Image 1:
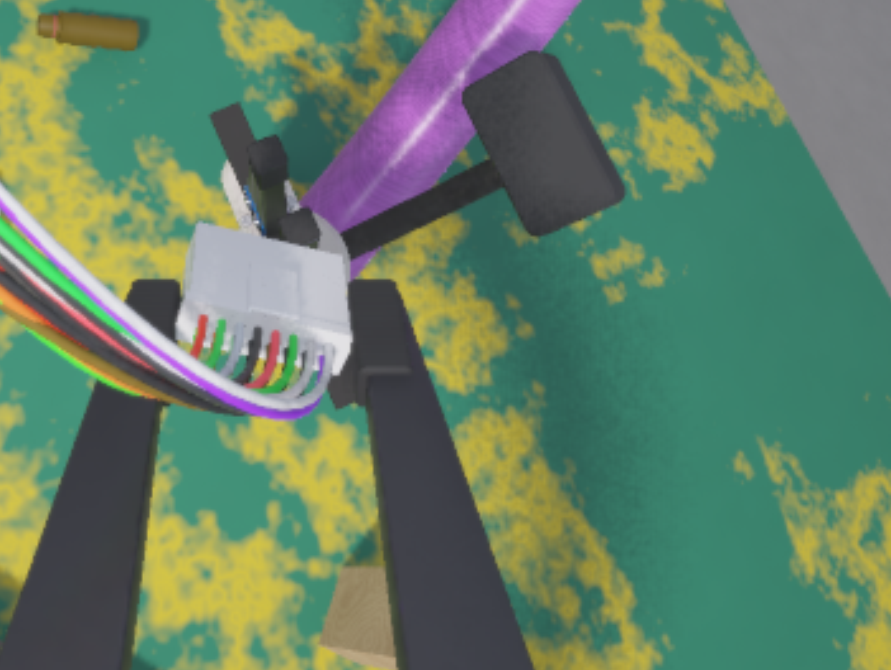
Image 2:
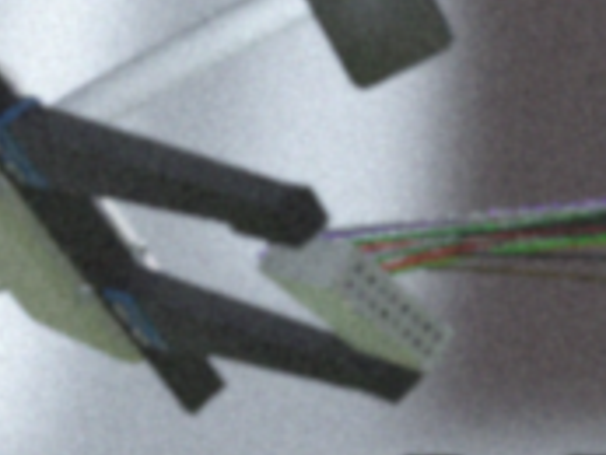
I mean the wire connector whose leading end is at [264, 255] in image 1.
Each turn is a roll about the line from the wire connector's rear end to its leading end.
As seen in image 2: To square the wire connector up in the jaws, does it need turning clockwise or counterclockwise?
Clockwise
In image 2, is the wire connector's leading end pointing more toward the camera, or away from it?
Toward
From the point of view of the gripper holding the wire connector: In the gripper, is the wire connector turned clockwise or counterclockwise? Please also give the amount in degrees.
Clockwise, 16.8°
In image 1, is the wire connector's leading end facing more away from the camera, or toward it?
Away
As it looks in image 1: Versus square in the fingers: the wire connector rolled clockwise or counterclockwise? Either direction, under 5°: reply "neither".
Clockwise
